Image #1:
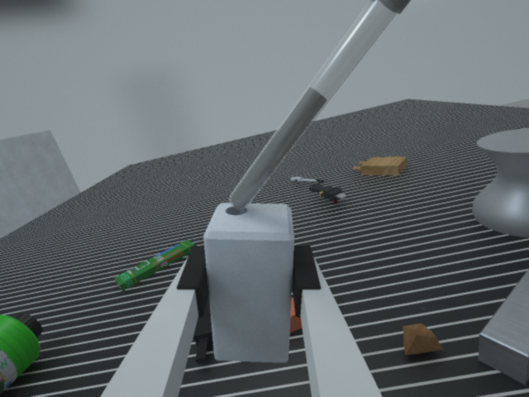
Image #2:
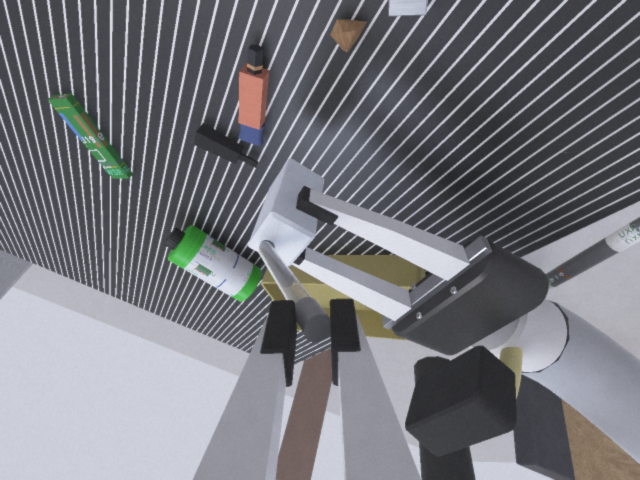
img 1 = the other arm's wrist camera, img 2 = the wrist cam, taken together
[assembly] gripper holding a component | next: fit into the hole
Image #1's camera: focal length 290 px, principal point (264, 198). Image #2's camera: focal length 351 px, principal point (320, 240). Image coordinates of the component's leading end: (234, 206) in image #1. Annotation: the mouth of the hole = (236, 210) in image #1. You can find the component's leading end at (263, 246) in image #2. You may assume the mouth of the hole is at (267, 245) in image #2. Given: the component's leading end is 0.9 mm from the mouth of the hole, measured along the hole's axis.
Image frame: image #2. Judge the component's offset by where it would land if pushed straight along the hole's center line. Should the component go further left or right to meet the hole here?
right
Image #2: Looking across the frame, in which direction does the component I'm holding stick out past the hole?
To the left.
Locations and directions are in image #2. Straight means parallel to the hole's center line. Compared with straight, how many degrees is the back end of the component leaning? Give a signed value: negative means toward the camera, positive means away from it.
-32°
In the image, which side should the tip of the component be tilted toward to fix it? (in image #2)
Right
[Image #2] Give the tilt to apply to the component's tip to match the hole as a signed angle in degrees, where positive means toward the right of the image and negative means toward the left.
+15°
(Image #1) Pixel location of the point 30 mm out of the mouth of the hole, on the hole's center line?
(233, 135)
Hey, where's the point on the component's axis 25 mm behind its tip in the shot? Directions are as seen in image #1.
(268, 160)
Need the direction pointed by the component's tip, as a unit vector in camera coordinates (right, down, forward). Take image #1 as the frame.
[-0.56, 0.70, 0.45]
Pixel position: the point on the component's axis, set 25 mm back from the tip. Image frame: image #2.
(272, 259)
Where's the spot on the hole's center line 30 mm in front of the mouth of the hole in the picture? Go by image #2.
(255, 284)
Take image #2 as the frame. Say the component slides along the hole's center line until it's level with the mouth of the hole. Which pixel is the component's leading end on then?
(263, 245)
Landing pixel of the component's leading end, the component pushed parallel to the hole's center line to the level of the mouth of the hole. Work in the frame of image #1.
(234, 208)
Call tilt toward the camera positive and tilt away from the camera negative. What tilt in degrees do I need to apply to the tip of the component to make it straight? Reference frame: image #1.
+14°
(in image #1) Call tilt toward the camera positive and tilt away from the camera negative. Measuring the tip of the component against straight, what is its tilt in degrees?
-14°
